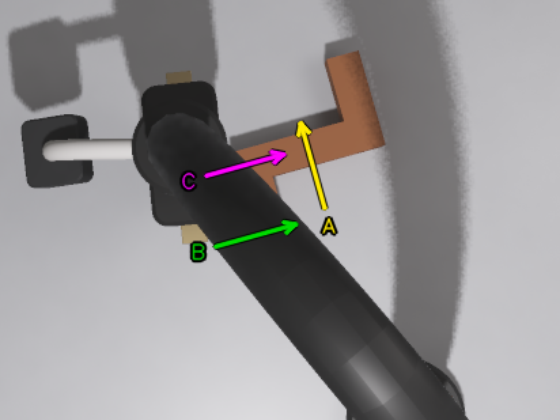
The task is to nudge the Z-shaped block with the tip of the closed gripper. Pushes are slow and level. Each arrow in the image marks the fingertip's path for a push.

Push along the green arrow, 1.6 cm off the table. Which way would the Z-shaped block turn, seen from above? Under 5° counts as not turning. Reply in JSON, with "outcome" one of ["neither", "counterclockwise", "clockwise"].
{"outcome": "counterclockwise"}
